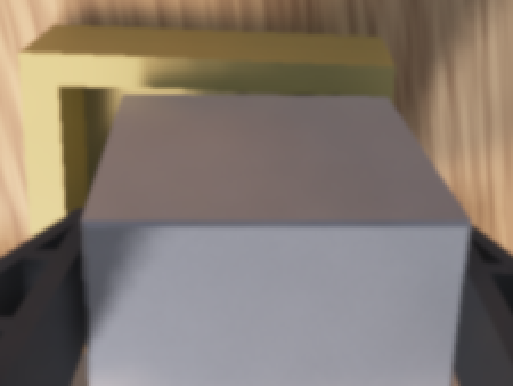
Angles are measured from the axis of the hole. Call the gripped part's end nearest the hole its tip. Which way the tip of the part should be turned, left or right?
It should be turned to the right.

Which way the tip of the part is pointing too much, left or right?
It points too much to the left.

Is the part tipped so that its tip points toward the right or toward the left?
Its tip points toward the left.

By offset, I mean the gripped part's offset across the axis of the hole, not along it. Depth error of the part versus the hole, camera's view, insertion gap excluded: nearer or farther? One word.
nearer

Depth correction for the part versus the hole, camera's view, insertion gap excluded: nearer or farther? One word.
farther

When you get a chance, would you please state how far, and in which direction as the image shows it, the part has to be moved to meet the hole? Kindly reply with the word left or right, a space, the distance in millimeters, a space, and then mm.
left 11.5 mm

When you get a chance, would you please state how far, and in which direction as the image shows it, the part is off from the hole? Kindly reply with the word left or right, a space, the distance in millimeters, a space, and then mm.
right 11.5 mm
